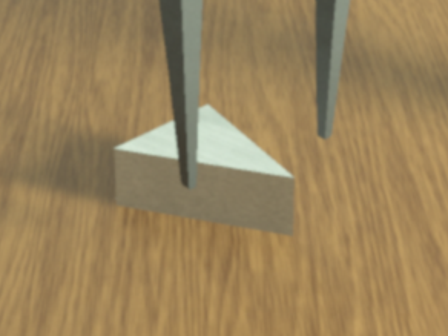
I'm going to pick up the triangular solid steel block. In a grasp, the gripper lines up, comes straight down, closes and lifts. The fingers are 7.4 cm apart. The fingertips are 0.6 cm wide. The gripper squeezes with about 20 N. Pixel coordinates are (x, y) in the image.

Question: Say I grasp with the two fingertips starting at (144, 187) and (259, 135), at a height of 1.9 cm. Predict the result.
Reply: It's held firmly, and lifts cleanly.
